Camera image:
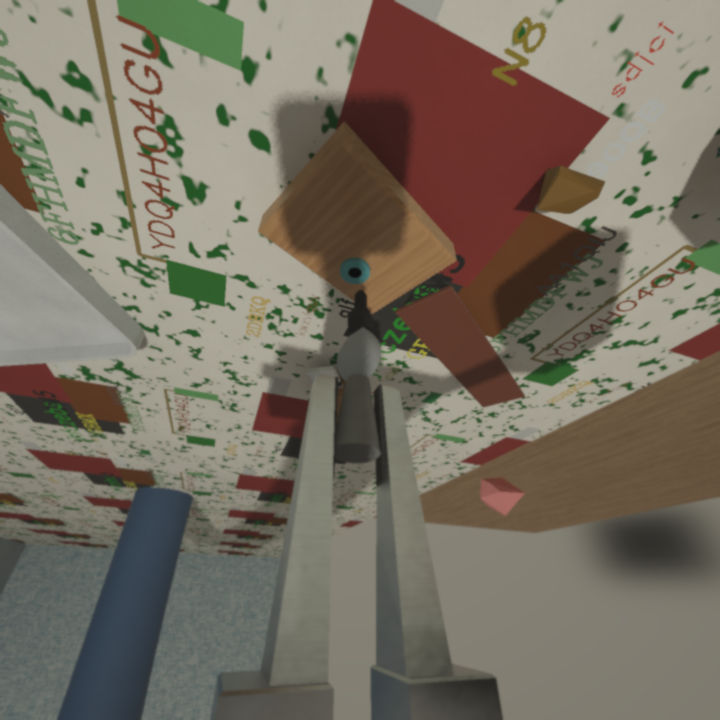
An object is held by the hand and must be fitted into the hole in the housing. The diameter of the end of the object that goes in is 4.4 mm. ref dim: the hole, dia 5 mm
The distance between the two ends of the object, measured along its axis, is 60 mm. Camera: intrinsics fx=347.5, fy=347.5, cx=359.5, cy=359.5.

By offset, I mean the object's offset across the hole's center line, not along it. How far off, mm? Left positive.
-2.4 mm

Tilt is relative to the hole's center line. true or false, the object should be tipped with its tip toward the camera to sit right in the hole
true
